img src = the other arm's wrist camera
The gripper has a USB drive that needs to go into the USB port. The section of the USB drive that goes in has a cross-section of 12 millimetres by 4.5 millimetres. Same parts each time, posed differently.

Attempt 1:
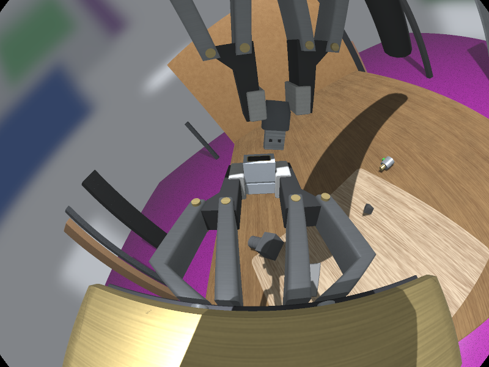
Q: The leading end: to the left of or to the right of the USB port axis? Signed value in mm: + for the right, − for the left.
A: 9
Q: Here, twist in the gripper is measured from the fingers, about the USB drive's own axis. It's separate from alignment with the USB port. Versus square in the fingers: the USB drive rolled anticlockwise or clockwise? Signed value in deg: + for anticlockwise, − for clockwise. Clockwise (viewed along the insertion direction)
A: -3
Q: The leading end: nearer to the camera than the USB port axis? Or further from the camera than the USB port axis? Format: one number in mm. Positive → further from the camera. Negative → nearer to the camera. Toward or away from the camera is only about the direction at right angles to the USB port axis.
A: 9
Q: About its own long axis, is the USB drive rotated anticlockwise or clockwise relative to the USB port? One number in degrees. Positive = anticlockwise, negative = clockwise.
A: 6
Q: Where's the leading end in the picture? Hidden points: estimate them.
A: (273, 148)
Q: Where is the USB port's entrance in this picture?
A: (258, 158)
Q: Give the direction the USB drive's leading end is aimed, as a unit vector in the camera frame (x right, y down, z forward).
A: [-0.04, 0.89, 0.46]

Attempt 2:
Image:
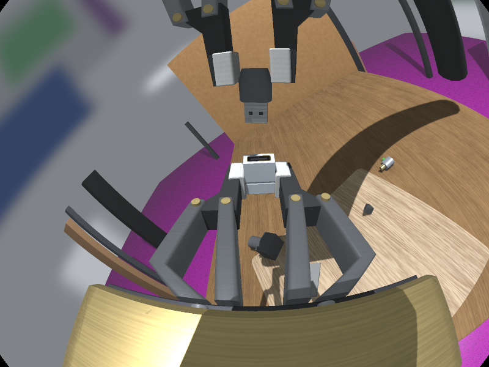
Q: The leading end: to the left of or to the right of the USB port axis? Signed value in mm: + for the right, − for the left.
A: 0
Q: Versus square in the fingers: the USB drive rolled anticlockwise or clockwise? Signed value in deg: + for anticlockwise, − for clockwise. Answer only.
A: 0
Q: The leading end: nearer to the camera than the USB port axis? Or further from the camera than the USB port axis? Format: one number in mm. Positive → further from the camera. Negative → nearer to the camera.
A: 5
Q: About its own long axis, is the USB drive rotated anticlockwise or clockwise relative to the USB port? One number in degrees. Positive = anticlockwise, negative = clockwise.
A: -7
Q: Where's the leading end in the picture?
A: (256, 121)
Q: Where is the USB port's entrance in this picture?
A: (258, 158)
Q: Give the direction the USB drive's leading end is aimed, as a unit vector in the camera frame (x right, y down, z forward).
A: [0.06, 0.76, 0.64]

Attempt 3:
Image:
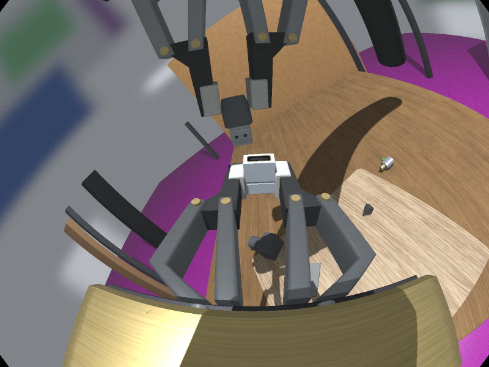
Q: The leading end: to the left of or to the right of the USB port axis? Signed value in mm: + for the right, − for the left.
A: -9
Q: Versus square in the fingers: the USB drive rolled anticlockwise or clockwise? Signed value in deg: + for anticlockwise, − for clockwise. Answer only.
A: -11
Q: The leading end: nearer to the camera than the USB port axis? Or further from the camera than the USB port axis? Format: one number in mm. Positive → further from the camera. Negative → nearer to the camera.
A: 10
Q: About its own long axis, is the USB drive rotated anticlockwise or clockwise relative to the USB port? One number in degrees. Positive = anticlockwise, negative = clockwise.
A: 0
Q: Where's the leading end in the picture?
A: (243, 143)
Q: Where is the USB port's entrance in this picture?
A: (258, 158)
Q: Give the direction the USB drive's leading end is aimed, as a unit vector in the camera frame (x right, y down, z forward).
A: [0.20, 0.83, 0.51]

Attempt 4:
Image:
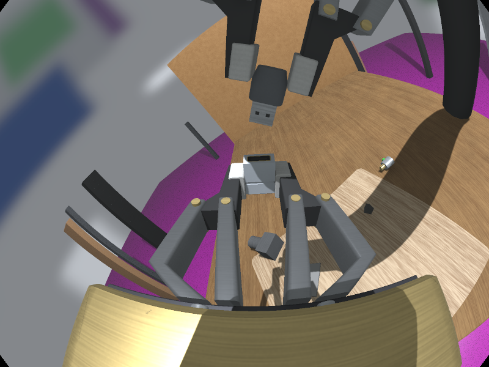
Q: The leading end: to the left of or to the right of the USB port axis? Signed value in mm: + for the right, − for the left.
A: 2
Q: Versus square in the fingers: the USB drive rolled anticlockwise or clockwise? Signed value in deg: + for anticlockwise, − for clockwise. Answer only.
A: 0
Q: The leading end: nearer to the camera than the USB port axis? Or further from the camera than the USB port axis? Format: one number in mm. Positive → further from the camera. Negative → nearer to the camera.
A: 0
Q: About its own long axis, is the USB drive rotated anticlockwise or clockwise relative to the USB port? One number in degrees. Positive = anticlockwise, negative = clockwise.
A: -9
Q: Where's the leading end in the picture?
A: (260, 122)
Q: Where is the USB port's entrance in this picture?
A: (258, 158)
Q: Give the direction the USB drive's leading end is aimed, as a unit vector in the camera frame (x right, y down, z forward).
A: [-0.14, 0.68, 0.72]

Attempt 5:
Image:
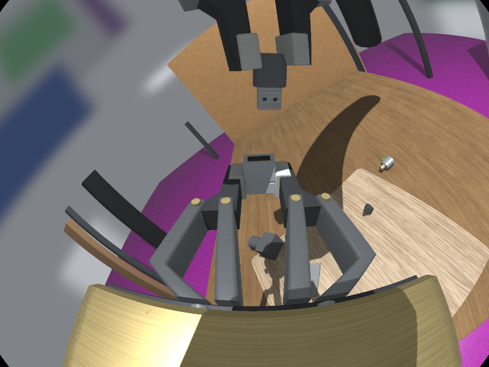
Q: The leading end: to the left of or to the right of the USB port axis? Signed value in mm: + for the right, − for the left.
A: 7
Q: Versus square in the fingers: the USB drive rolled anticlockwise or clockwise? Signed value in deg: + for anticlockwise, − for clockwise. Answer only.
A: -15
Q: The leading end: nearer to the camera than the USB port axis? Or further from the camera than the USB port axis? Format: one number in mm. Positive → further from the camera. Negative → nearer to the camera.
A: 4
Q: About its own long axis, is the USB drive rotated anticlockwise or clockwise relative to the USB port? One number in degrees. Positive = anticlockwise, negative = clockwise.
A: 6
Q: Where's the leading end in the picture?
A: (268, 108)
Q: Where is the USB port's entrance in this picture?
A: (258, 158)
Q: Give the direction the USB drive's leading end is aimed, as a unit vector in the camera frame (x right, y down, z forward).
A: [0.02, 0.79, 0.62]

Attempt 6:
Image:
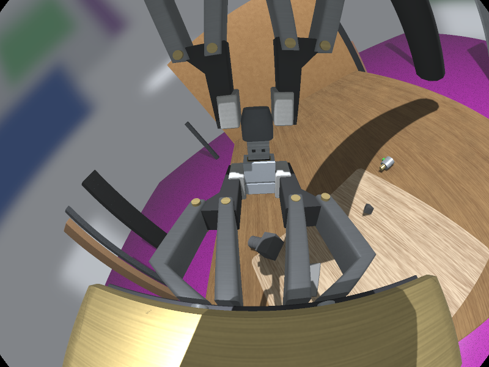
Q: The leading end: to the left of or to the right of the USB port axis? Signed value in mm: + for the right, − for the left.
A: 0
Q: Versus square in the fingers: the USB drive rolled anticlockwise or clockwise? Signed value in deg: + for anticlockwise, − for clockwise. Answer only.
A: 0
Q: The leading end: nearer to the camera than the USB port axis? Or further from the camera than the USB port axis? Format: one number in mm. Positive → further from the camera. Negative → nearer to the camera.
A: 0
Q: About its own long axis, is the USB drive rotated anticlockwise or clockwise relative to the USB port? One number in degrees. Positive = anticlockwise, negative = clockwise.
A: 0
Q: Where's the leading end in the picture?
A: (258, 157)
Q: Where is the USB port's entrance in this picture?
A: (258, 158)
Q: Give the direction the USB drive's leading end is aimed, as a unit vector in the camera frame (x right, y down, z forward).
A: [0.09, 0.78, 0.61]

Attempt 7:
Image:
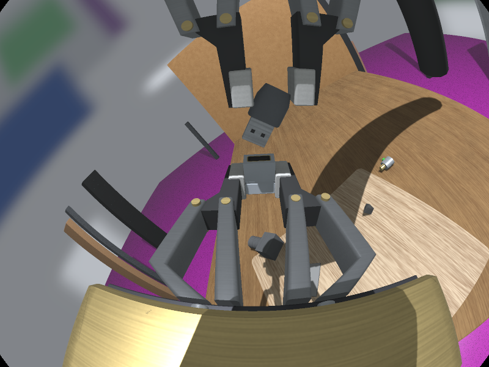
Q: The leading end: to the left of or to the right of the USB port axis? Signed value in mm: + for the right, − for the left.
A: -3
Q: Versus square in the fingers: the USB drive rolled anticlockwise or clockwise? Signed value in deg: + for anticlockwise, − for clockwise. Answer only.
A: 2
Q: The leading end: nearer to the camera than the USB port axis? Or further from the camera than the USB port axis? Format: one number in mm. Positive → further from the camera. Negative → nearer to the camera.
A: -7
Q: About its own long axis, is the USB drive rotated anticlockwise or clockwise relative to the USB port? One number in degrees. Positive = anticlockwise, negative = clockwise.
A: 0
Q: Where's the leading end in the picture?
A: (252, 141)
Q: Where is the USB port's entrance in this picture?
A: (258, 158)
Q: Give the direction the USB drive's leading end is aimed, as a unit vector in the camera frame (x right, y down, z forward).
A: [-0.39, 0.78, 0.48]

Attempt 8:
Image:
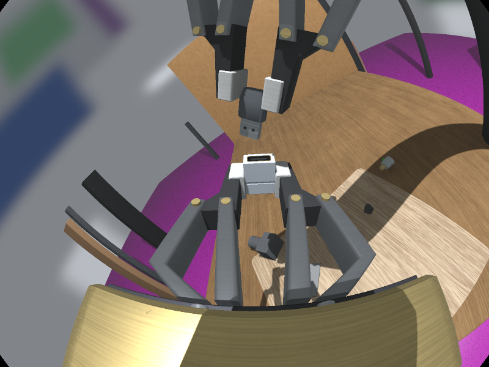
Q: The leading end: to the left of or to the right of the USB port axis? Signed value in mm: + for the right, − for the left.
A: -4
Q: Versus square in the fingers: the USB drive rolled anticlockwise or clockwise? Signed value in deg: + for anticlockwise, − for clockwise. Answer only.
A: 0
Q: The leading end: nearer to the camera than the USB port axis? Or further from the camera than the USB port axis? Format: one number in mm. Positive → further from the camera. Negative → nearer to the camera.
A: 12
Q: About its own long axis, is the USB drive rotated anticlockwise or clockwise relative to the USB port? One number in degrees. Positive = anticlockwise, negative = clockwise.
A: -25
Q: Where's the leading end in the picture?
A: (249, 136)
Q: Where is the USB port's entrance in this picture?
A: (258, 158)
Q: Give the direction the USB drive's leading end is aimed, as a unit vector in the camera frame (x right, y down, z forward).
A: [-0.08, 0.73, 0.68]
